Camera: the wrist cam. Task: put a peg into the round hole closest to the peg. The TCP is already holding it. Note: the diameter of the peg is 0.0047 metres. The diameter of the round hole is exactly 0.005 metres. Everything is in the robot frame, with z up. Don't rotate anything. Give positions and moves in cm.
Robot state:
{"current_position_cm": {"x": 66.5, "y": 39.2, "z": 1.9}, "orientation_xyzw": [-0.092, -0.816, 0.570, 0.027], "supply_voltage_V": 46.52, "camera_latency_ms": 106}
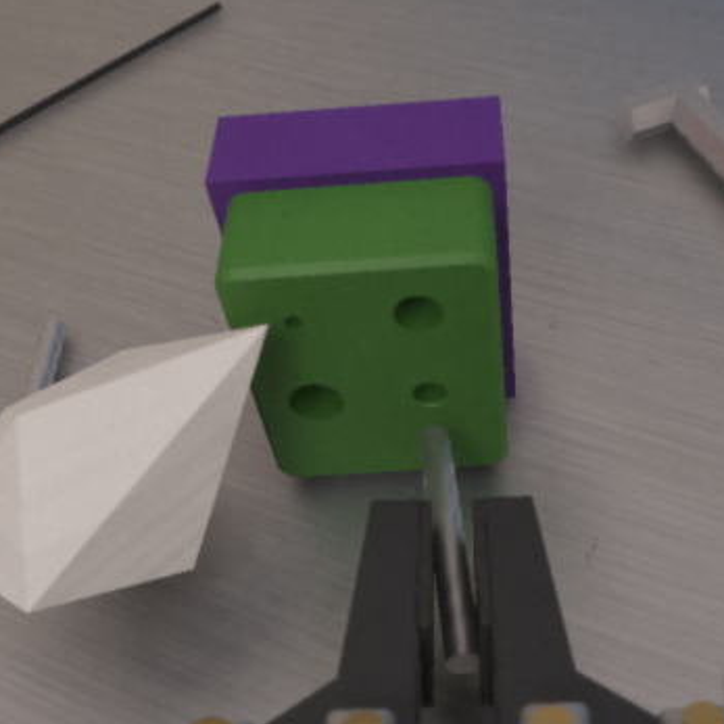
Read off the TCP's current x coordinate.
66.5
